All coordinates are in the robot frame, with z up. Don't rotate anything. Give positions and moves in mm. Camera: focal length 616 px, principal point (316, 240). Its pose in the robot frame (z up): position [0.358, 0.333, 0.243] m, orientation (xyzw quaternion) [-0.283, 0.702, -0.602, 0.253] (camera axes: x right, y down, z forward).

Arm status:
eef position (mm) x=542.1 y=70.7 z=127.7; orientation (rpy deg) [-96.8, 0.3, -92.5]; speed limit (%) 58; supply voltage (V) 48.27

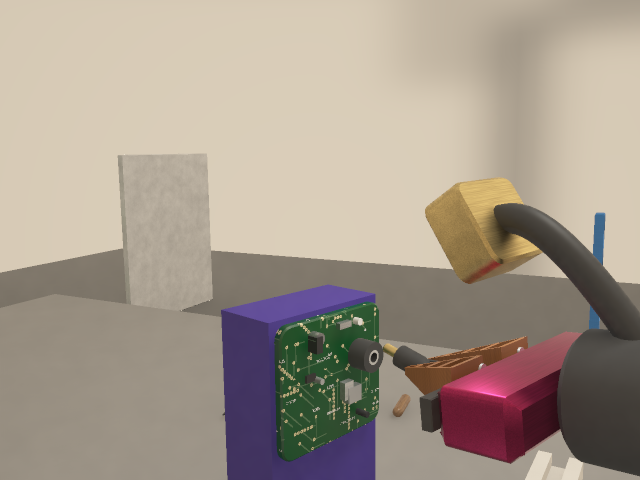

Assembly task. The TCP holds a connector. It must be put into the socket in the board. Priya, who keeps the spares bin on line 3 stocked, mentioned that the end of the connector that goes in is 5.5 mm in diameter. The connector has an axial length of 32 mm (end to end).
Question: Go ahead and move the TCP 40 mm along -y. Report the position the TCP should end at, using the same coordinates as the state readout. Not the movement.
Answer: x=542.1 y=30.7 z=127.7

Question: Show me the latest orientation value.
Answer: [-96.8, 0.3, -92.5]

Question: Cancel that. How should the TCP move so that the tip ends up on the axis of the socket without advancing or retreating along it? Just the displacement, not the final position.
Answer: x=0.0 y=0.4 z=-7.8
